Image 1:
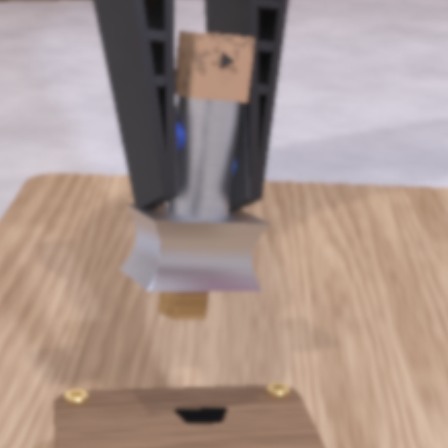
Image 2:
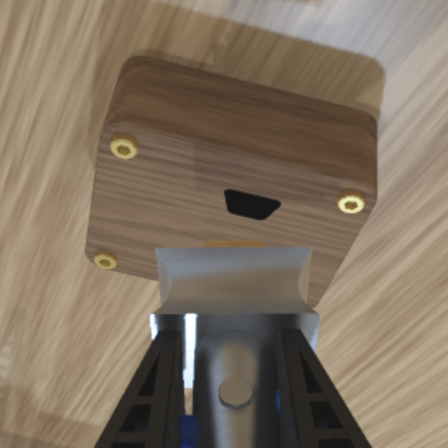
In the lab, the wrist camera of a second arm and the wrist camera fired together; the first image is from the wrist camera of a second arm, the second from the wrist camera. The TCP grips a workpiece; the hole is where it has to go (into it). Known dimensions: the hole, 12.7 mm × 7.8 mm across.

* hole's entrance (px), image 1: (202, 415)
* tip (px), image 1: (185, 316)
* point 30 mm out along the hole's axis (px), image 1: (207, 295)
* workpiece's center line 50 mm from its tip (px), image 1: (210, 91)
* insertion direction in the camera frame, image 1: [-0.01, 0.88, 0.47]
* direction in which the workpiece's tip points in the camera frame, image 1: [-0.09, 0.94, 0.33]
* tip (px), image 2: (233, 253)
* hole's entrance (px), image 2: (249, 206)
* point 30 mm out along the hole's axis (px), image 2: (234, 321)
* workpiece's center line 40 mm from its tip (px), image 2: (235, 436)
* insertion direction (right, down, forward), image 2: [0.13, -0.78, 0.61]
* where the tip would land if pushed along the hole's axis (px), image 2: (245, 173)
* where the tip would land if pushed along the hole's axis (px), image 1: (183, 397)
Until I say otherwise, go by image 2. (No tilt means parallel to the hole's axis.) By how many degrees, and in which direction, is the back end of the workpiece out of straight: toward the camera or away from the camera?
7°, toward the camera
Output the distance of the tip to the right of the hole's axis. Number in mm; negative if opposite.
-1.9
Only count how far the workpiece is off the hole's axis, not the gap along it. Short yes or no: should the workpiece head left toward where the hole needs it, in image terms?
No
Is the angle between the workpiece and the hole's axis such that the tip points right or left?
left
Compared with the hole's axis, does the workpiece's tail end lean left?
no
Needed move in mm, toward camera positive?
-9.7 mm
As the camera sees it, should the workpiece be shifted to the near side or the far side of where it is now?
the far side
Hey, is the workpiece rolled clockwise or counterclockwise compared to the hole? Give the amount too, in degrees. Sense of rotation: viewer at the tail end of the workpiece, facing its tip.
counterclockwise, 13°
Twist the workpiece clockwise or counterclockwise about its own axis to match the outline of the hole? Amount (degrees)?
clockwise, 13°
